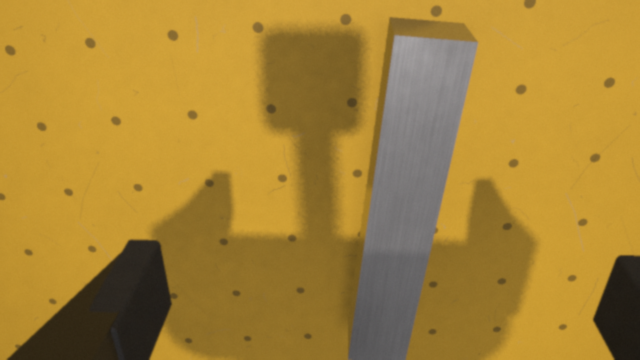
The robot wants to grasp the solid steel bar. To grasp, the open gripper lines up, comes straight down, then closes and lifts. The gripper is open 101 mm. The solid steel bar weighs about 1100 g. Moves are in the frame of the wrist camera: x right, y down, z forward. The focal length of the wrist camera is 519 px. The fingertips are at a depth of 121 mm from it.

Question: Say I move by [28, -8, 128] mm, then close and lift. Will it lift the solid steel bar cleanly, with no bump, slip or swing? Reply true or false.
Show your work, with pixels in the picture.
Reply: Open fingertips: [302, 209] and [513, 215]
Their height above the table: 9 mm
Way in: clear.
The fingers overlap it by 18 mm from their tips.
Width at the pads: 30 mm
Once gripped, the pads press on it head-on.
Weight: about 1100 g
Center of mass: [398, 214], 2 mm horizontally from the middle of where it's gripped
The pads can hold that.
Answer: true
